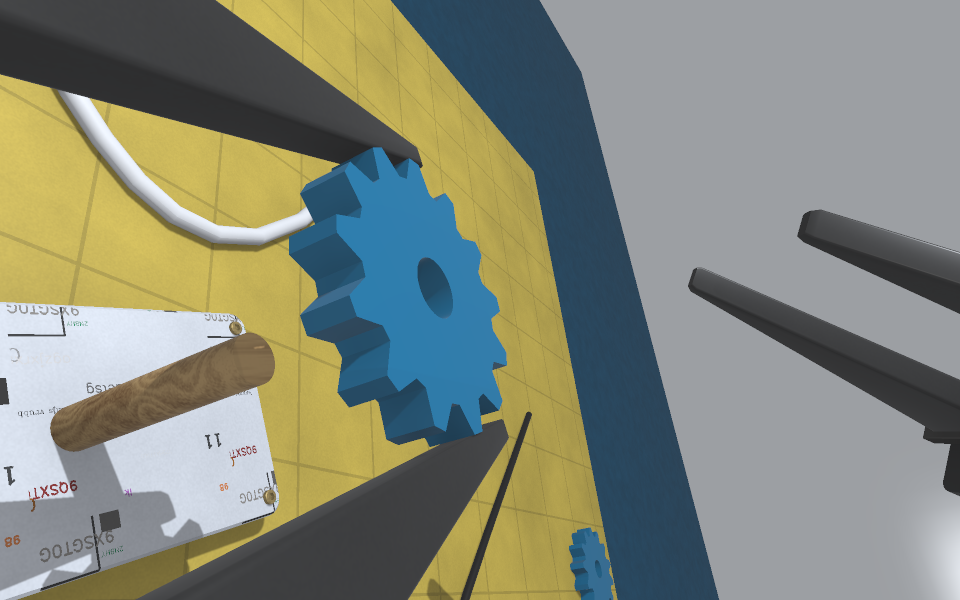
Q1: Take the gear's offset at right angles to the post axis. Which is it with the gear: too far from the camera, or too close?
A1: Too close to the camera, 1.1 mm.
